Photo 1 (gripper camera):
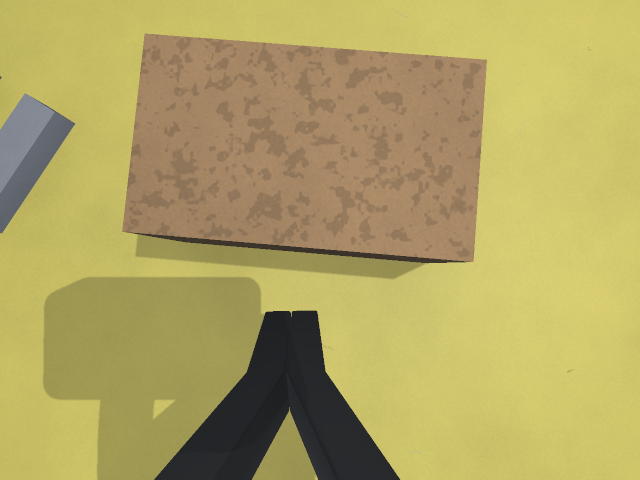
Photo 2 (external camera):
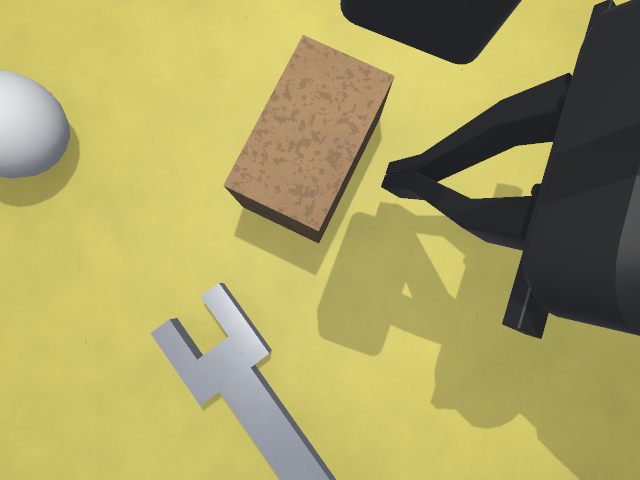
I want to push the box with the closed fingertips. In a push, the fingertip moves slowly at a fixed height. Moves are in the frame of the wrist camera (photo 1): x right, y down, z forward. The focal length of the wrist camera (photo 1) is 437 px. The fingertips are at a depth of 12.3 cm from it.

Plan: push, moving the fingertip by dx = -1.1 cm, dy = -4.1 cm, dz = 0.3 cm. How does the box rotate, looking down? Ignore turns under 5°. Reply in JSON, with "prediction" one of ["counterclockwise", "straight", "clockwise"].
{"prediction": "clockwise"}
